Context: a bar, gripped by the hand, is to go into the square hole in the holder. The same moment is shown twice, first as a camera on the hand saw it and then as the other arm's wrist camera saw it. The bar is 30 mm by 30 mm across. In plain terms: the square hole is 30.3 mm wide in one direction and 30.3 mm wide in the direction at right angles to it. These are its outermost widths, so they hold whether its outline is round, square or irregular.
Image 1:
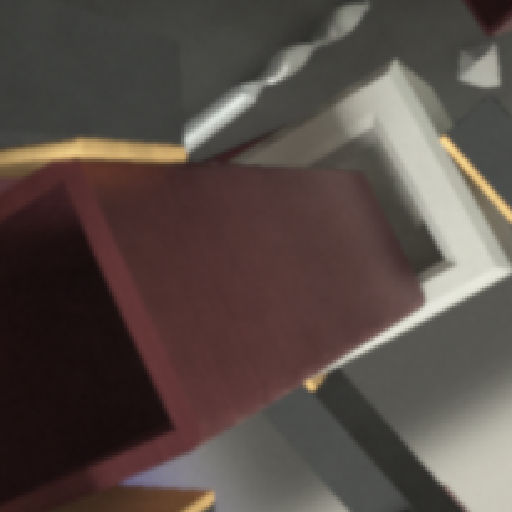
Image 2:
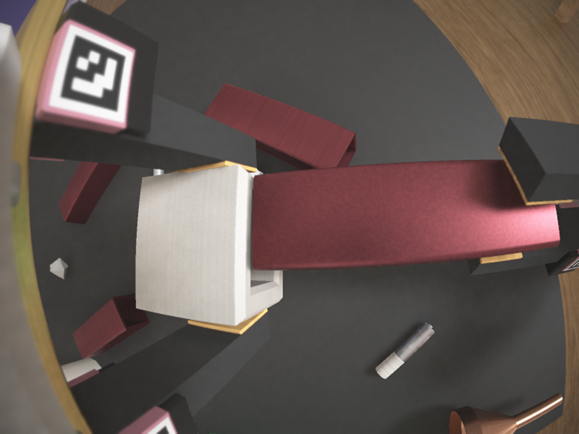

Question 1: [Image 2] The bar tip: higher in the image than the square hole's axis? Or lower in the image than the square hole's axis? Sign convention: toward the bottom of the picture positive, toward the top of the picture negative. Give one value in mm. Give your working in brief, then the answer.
Tip at (268,227), square hole at (267,244)
Gap along the axis ≈ 2.2 mm
Pushed straight in, it lands at (262,227)
Its miss has a component of 16.3 px toward the top of the picture
Scale that way ≈ 2.74 px/mm
Offset = 16.3 / 2.74 = 5.9 mm
=> -5.9
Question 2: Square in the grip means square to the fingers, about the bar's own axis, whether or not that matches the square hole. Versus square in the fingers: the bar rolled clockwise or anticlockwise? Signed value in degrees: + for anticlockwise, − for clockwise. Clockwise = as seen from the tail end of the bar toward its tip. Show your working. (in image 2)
Across its tip, its midline runs from (268,270) to (268,187)
Square in the fingers, that would run from (262,266) to (273,194)
So it's rolled about 23° anticlockwise
=> 23
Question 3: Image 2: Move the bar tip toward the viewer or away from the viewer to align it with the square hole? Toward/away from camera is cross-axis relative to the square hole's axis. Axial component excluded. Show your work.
Image 2: tip at (268,227), square hole at (267,244)
Image 1: tip at (330,268), square hole at (342,229)
Let g be the gap along the axis, d the offset away from image 2's camera, and s the offset downward in image 2
s ≈ -5.9 mm
In image 2 it looks 0.4 mm out along the axis: 0.95 g + 0.31 d + 0.01 s = 0.4
In image 1 it looks 7.6 mm across the axis (down is positive): -0.86 d - 0.5 s = 7.6
Solving: g = 2.2 mm, d = -5.4 mm
=> Away
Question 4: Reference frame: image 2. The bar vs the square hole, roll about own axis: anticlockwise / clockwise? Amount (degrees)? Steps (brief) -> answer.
Across its tip, its midline runs from (268,270) to (268,187)
Matched to the square hole, that would run from (269,270) to (268,186)
So it's rolled about 2° clockwise
=> 2° clockwise
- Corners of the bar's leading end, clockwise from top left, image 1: (235,234), (361,166), (430,305), (299,367)
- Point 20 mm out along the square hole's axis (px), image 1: (312,231)
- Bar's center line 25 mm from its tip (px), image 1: (286,281)
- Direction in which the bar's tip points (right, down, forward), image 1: [0.33, -0.05, 0.94]
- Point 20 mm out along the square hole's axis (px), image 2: (321,243)
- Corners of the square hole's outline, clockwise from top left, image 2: (254,195), (278,211), (278,281), (252,288)
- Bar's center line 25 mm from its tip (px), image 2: (339,223)
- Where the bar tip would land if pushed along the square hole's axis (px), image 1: (333,268)
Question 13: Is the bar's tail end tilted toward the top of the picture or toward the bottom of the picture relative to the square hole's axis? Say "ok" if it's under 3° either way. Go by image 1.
ok
